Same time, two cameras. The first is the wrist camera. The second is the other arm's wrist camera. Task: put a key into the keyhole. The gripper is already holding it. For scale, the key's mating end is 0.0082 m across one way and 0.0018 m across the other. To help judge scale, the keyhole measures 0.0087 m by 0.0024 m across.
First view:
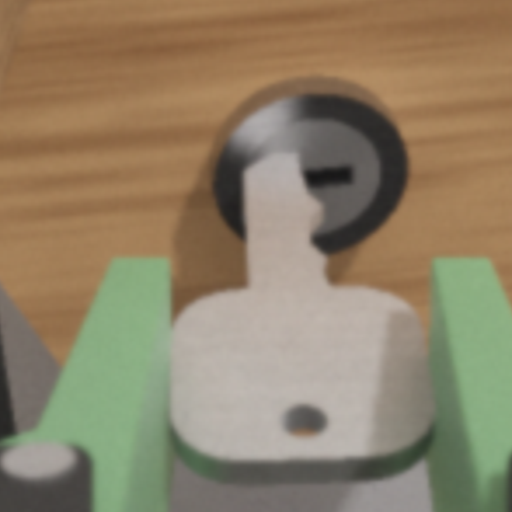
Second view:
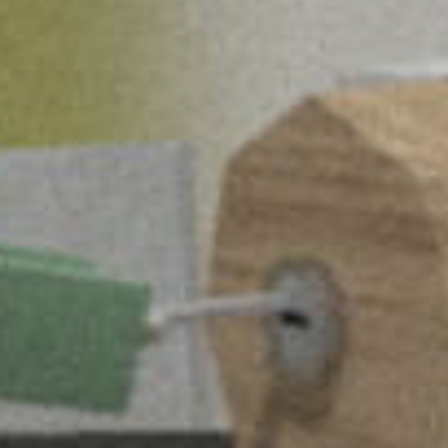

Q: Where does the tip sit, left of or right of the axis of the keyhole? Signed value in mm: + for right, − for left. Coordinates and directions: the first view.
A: -2.2

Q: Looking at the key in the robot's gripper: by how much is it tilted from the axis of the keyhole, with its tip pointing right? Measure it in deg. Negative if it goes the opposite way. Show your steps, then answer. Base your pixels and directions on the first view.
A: Tip at [284, 160]
30 mm back along its center line: [298, 354]
If it were straight, that would be at [334, 349]
The difference has a component of 35.6 px left
At about 11.51 px/mm, that's 35.6 / 11.51 = 3.1 mm
Its rear end leans asin(3.1 / 30) = 6° that way, so its tip points right
So: 6

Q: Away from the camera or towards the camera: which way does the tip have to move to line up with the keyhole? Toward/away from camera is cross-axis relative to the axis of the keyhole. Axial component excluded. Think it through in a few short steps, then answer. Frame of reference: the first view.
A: The first view: tip at [284, 160], keyhole at [311, 178]
The second view: tip at [283, 300], keyhole at [294, 319]
Let g be the gap along the axis, d the offset away from the first view's camera, and s the offset to the right in the first view
s ≈ -2.2 mm
In the first view it looks -2.5 mm out along the axis: 0.58 g + 0.82 d + 0.01 s = -2.5
In the second view it looks 1.3 mm out along the axis: 0.86 g + 0.01 d - 0.52 s = 1.3
Solving: g = 0.2 mm, d = -3.2 mm
So: Away
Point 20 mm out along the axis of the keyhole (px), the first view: [345, 298]
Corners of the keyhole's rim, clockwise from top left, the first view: [269, 173], [353, 164], [354, 184], [269, 193]
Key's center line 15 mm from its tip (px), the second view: [196, 313]
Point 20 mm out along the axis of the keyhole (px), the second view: [184, 338]
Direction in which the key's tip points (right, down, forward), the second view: [0.94, -0.16, 0.30]
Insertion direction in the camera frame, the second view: [0.90, -0.18, 0.39]
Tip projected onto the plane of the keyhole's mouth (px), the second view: [284, 300]
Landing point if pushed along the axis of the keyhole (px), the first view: [284, 159]

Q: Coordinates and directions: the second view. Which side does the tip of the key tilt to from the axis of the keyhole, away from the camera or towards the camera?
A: Towards

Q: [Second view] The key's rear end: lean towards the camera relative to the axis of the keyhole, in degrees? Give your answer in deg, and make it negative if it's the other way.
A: -6
